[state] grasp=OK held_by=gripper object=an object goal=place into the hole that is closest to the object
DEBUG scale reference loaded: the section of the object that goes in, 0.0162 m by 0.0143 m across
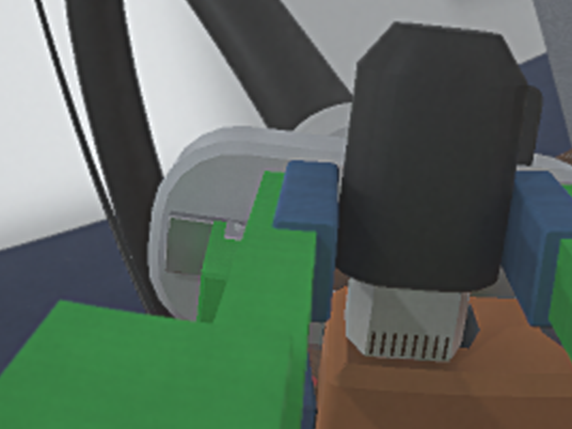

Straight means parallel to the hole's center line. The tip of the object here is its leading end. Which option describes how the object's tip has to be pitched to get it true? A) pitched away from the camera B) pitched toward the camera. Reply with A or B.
A
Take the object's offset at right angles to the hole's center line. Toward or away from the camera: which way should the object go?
Away from the camera
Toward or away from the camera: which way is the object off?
Toward the camera
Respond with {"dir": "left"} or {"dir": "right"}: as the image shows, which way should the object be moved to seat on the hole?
{"dir": "right"}
